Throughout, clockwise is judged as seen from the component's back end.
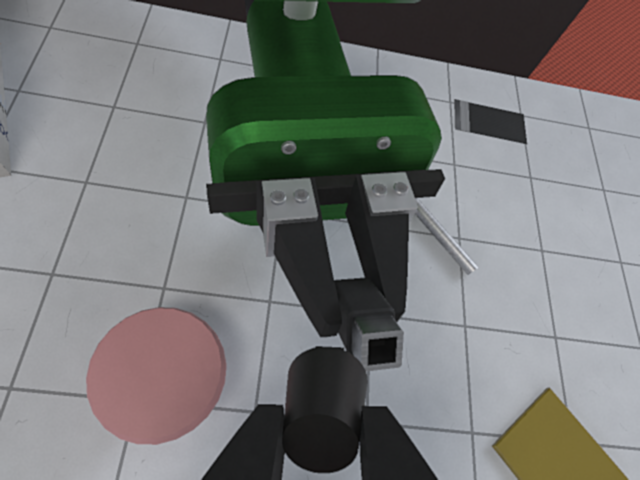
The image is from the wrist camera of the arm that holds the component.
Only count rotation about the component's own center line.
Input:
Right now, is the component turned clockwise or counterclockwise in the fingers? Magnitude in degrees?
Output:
0°
